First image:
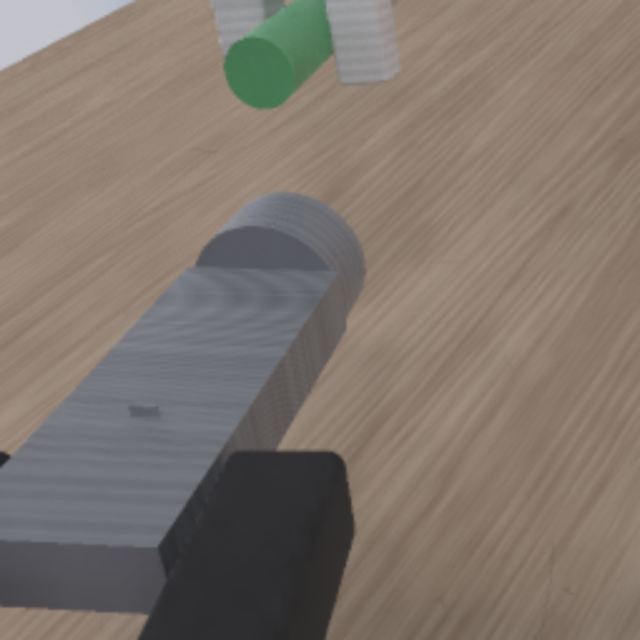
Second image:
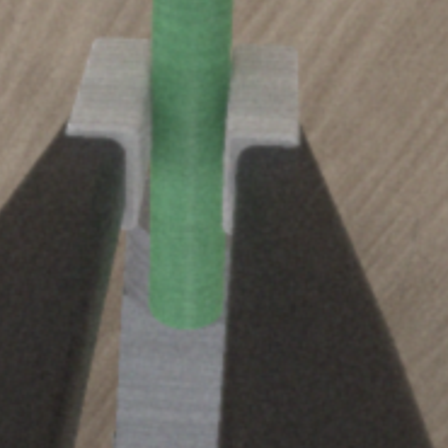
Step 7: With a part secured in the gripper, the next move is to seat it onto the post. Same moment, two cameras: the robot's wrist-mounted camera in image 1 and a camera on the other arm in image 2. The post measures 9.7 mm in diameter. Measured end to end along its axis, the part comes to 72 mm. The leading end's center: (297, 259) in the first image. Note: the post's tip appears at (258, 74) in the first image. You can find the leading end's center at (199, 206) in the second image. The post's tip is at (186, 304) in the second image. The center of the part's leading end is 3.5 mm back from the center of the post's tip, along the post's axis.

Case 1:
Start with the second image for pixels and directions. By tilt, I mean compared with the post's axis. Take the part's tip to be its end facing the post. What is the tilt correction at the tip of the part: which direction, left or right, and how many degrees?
Left, 3°
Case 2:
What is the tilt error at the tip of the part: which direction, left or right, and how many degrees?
Right, 3°
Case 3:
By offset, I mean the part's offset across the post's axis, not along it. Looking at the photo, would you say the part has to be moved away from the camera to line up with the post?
No
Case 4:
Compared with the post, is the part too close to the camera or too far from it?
Too far
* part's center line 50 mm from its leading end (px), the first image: (160, 443)
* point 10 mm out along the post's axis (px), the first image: (237, 92)
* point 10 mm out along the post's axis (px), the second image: (184, 364)
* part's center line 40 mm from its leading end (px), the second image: (182, 414)
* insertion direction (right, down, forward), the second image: [0.02, -0.92, -0.39]
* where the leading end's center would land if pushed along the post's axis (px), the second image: (200, 186)
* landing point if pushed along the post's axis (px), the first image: (302, 250)
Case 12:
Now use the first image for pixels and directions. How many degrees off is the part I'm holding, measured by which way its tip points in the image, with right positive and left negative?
3°
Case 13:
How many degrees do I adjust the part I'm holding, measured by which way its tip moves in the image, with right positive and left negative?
-3°
